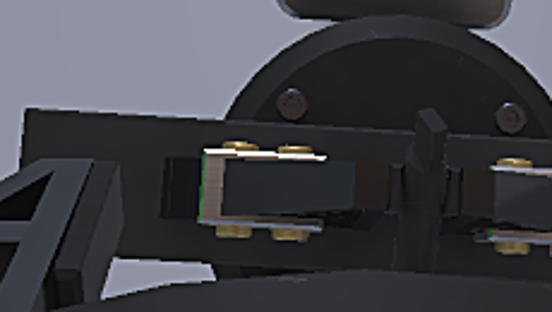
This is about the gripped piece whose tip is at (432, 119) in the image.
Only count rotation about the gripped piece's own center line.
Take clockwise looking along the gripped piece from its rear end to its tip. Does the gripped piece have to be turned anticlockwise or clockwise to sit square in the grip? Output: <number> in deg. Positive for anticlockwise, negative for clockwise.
+26.7
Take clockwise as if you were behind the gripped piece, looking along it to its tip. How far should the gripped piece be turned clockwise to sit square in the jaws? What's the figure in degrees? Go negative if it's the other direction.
-26.7
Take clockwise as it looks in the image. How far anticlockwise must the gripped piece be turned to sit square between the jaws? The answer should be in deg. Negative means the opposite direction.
-26.7
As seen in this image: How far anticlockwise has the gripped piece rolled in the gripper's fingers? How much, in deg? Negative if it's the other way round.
+26.7
